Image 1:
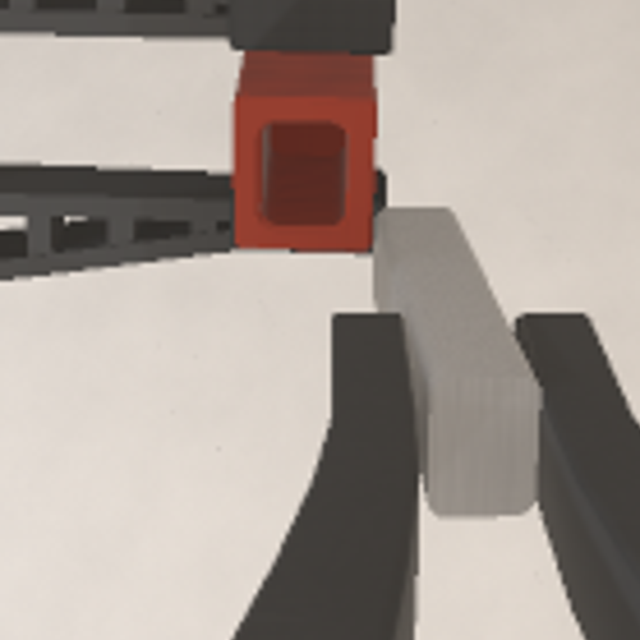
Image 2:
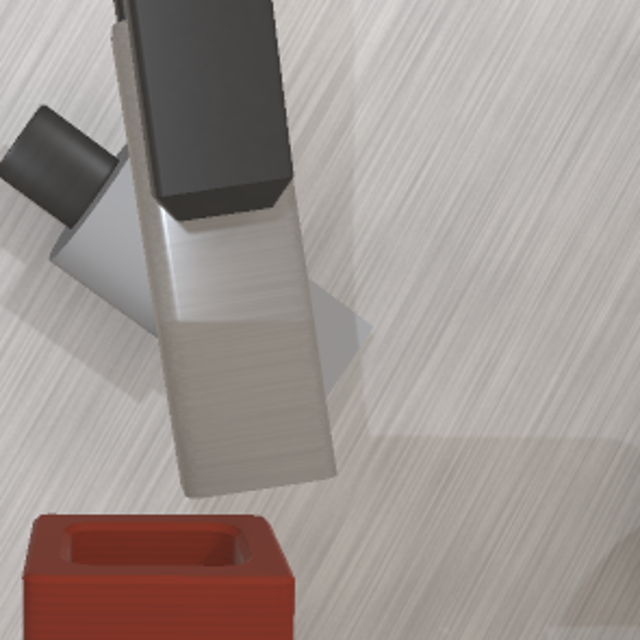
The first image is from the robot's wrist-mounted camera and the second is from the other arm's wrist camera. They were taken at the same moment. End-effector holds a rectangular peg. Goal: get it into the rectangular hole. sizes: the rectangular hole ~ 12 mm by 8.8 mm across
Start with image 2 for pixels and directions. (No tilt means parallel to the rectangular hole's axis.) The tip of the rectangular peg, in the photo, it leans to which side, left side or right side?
right

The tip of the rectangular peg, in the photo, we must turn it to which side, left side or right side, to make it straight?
left

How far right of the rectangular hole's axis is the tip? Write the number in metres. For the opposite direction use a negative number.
0.0075

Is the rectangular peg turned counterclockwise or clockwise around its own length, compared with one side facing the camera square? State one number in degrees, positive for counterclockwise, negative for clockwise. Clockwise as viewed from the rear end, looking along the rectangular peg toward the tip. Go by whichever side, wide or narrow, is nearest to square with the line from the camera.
6

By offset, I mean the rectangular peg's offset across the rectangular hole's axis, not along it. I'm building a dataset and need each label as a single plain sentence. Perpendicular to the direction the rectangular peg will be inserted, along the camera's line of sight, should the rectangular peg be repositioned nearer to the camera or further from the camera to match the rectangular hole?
It should be repositioned nearer to the camera.

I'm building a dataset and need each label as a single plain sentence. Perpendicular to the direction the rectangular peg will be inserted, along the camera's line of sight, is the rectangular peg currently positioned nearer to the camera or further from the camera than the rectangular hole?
It is positioned further from the camera.

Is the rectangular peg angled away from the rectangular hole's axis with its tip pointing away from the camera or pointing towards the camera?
towards
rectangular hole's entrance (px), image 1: x=304, y=177
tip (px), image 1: x=414, y=259
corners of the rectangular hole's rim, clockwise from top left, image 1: x=261, y=123, x=348, y=125, x=345, y=229, x=260, y=227
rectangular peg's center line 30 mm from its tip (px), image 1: x=468, y=406
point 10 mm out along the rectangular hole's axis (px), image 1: x=301, y=227
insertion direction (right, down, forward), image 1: [0.01, -0.38, 0.93]
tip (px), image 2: x=256, y=479
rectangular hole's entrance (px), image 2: x=154, y=542
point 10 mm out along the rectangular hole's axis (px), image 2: x=155, y=402
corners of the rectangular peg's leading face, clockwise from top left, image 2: x=179, y=481, x=320, y=459, x=341, y=477, x=187, y=500
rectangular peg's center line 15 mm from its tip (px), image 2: x=228, y=292
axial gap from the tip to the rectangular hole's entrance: 0.0015 m
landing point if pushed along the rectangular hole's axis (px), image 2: x=256, y=497
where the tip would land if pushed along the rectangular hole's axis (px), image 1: x=413, y=252

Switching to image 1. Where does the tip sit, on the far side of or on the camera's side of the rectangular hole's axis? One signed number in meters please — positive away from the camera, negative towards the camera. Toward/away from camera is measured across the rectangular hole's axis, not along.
0.0092

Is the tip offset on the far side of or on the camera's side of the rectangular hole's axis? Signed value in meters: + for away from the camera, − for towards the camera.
0.0092
